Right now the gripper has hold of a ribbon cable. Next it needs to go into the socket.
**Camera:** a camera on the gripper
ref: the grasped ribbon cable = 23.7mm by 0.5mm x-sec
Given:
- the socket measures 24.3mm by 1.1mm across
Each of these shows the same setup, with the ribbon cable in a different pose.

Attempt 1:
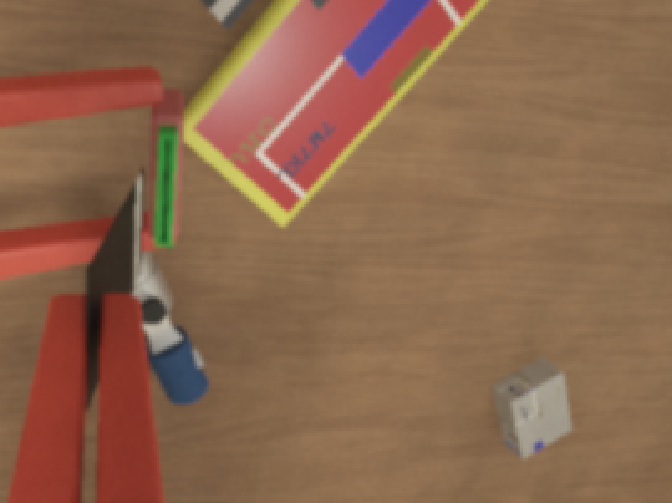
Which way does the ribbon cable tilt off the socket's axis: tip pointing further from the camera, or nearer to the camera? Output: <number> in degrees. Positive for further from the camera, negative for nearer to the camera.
11
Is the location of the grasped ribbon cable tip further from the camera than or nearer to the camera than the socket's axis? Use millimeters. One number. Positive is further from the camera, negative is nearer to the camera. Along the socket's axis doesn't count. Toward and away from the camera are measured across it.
4.4
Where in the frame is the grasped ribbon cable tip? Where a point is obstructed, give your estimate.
[141, 222]
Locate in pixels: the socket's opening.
[165, 193]
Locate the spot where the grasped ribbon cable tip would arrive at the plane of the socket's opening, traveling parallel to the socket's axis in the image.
[142, 211]

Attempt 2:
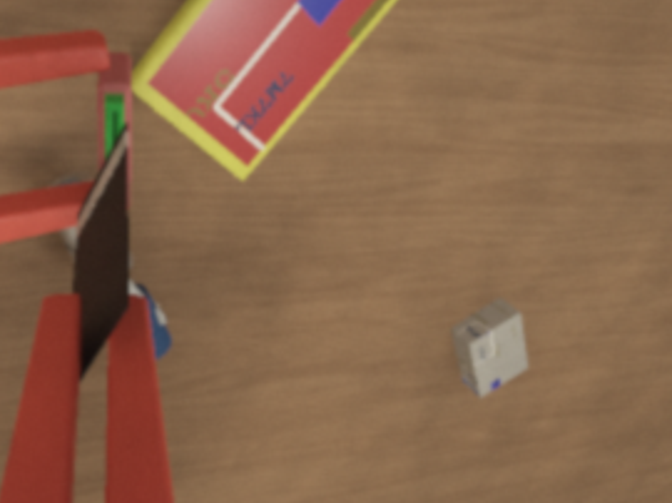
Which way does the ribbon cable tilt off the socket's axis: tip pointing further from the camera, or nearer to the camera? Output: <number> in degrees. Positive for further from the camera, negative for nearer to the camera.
0
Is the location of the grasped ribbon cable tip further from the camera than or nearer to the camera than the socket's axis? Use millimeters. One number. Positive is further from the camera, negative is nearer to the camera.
-0.7
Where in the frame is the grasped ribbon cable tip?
[101, 169]
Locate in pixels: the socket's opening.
[114, 165]
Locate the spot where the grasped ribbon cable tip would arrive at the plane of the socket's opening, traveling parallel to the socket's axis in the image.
[102, 162]

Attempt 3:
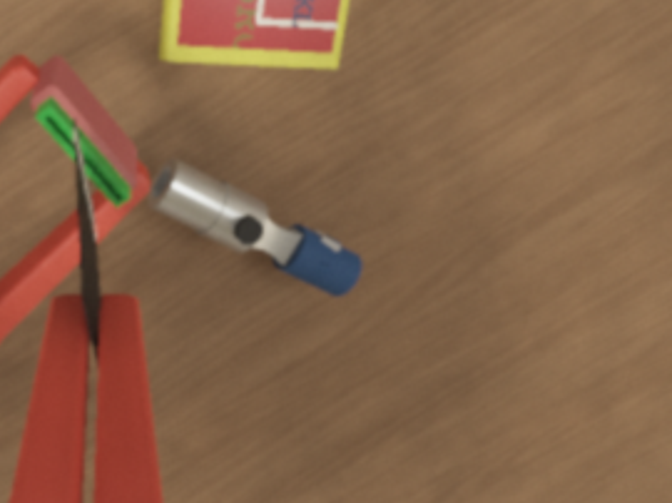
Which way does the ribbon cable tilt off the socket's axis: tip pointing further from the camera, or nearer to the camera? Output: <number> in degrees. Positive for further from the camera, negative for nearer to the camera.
1
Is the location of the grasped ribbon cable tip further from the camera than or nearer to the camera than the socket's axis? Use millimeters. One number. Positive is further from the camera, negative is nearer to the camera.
0.2
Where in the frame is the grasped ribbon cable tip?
[84, 170]
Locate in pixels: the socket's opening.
[84, 160]
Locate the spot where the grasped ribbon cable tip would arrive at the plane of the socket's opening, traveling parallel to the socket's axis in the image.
[85, 161]

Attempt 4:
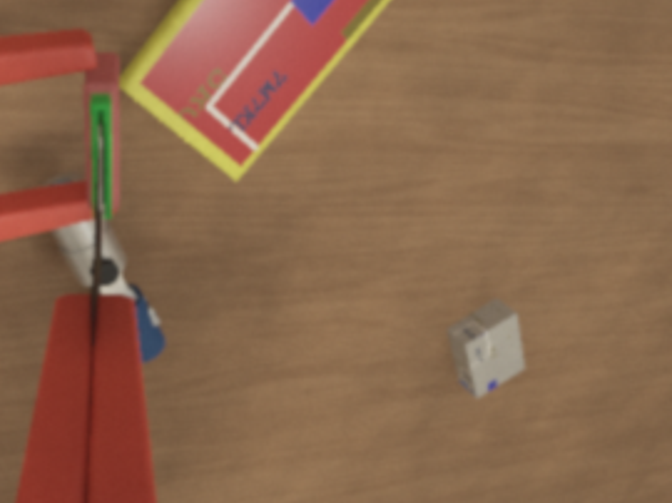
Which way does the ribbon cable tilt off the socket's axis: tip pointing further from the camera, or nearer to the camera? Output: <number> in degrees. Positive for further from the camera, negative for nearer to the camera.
0
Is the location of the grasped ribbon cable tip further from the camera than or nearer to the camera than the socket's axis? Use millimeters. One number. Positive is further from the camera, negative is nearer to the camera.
0.0
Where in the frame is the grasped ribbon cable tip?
[101, 169]
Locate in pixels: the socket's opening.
[101, 165]
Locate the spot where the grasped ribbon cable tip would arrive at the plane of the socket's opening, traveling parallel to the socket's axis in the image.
[101, 165]

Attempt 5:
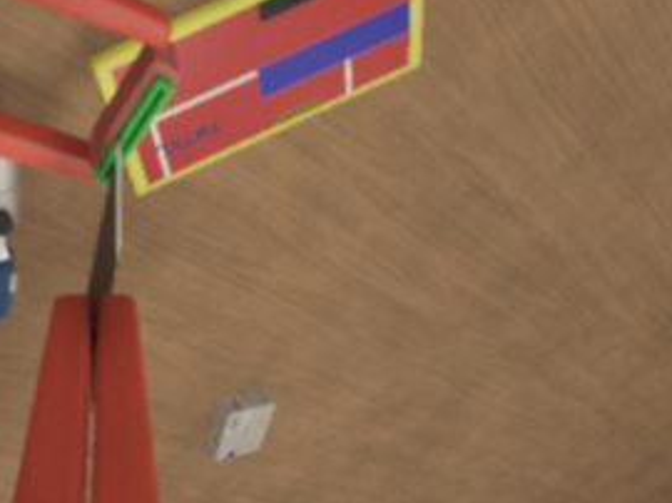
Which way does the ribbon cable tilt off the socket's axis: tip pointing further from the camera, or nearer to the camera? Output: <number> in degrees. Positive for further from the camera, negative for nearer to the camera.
5
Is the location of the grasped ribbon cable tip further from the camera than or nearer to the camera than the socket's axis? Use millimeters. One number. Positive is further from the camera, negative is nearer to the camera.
5.0
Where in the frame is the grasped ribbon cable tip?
[120, 186]
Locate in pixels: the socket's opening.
[132, 136]
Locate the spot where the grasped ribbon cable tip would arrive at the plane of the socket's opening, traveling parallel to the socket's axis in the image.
[120, 156]

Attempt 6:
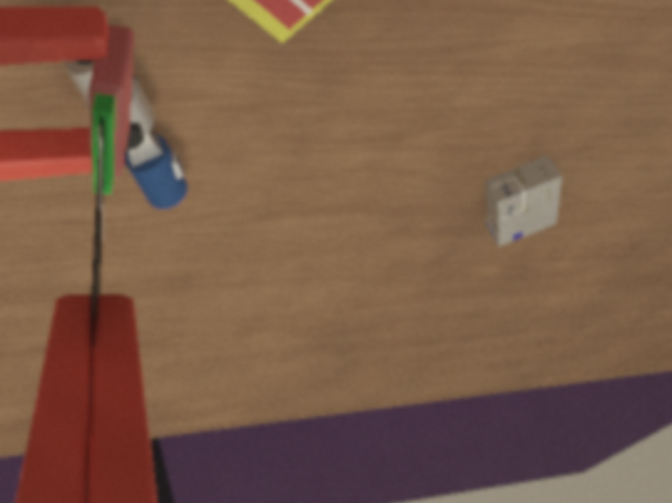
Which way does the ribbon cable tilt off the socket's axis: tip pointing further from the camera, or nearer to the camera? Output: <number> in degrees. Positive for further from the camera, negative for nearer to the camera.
24
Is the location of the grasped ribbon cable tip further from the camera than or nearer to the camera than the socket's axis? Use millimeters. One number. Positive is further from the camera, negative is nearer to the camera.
-2.3
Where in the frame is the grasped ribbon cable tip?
[101, 169]
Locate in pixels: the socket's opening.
[101, 157]
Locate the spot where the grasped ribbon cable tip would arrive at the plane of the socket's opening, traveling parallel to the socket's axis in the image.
[104, 151]
